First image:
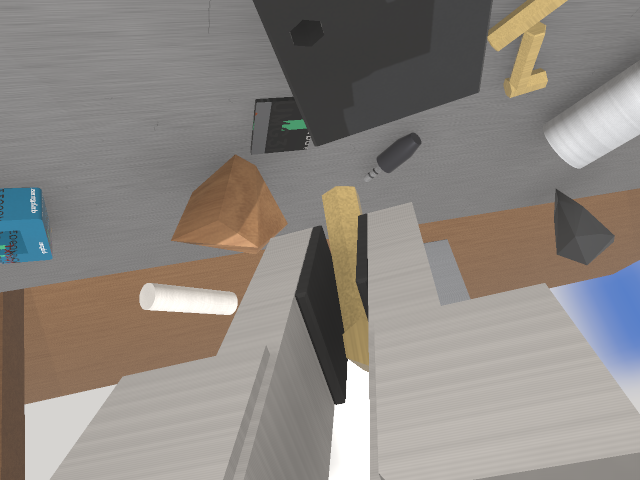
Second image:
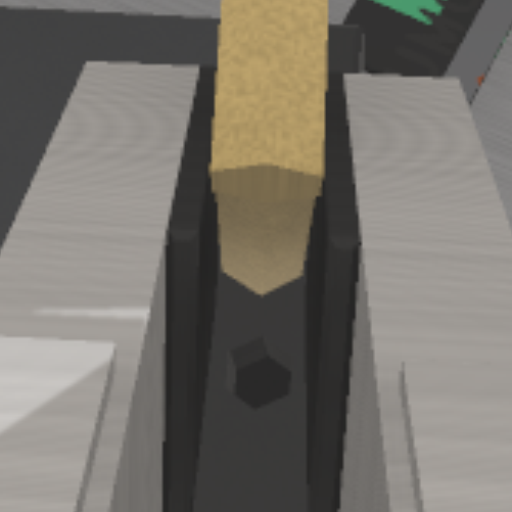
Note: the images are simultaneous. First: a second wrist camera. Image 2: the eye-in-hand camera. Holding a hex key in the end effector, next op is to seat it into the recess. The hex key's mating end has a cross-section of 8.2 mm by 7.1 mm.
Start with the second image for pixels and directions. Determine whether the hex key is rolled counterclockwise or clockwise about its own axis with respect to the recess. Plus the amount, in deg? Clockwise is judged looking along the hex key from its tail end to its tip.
counterclockwise, 3°

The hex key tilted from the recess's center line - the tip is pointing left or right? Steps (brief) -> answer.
Tip at [262, 251]
30 mm back along its center line: [268, 136]
If it were straight, that would be at [229, 109]
The difference has a component of 38.1 px right
At about 14.7 px/mm, that's 38.1 / 14.7 = 2.6 mm
Its tail end leans asin(2.6 / 30) = 5° that way, so its tip points left
Answer: left

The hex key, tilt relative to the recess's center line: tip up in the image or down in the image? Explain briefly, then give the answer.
Tip at [262, 251]
30 mm back along its center line: [268, 136]
If it were straight, that would be at [229, 109]
The difference has a component of 27.3 px down in the image
At about 13.39 px/mm, that's 27.3 / 13.39 = 2.0 mm
Its tail end leans asin(2.0 / 30) = 4° that way, so its tip points up in the image
Answer: up

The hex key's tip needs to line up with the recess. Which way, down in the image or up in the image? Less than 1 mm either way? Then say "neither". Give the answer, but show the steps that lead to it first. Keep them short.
Tip at [262, 251], recess at [258, 372]
Gap along the axis ≈ 43.6 mm
Pushed straight in, it lands at [289, 367]
Its miss has a component of 3.8 px up in the image
Scale that way ≈ 8.2 px/mm
Offset = 3.8 / 8.2 = 0.5 mm
Answer: neither

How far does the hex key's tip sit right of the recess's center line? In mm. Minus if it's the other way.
3.8

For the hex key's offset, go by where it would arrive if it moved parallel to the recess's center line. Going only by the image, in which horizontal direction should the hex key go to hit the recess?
Leftward

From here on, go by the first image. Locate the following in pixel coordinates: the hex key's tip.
[340, 193]

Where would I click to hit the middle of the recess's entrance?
[307, 33]

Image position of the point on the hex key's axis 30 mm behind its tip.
[366, 333]

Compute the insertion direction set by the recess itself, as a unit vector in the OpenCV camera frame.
[-0.26, -0.88, 0.39]

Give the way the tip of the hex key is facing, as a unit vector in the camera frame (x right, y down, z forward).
[-0.15, -0.89, 0.44]

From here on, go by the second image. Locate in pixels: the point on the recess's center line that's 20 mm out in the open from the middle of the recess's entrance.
[244, 328]

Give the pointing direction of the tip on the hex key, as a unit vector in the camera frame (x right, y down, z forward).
[0.02, 0.37, 0.93]

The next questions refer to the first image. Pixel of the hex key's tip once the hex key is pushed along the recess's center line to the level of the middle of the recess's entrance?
[293, 41]

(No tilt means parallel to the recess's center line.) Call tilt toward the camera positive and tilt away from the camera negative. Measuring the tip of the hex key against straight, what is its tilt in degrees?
-3°

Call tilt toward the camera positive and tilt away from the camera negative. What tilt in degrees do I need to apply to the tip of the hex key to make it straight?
+3°
